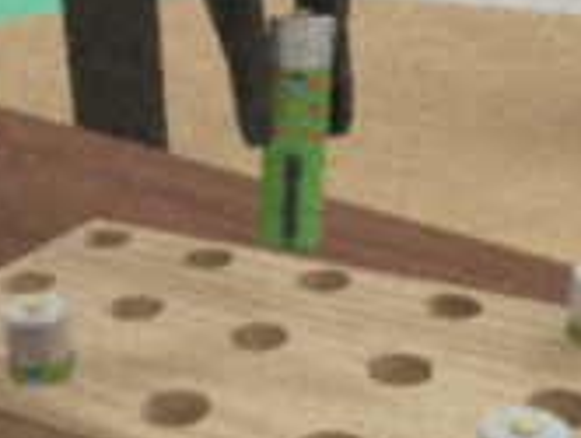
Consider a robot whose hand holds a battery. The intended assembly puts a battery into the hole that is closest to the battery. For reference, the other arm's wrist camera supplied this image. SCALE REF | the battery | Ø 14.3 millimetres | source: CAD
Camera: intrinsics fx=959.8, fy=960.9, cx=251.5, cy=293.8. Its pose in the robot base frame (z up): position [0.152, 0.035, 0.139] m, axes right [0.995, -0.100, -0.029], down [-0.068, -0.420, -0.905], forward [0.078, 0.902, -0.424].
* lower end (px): (288, 242)
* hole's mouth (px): (258, 336)
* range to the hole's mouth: 22.2 cm
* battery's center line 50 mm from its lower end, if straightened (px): (285, 19)
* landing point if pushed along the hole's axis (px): (289, 319)
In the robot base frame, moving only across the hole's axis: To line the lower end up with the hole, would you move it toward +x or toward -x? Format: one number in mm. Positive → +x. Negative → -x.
-8
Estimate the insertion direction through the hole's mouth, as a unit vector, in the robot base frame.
[0.00, 0.00, -1.00]
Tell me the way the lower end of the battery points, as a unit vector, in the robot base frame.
[-0.08, -0.12, -0.99]
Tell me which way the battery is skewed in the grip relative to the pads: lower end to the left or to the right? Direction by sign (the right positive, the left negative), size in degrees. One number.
-6
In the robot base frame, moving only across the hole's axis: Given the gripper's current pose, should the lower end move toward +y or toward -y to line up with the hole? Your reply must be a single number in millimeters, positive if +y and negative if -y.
-8
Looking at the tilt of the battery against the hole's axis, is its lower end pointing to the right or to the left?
left
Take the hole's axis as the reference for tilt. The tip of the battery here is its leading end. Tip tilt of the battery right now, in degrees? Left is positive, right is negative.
+4°
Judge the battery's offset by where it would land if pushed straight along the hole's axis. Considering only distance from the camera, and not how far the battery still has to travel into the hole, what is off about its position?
It is too far from the camera
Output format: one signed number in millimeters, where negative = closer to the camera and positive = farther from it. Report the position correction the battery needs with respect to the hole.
-8
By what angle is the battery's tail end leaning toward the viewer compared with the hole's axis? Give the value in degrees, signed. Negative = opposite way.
-7
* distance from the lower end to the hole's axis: 11 mm
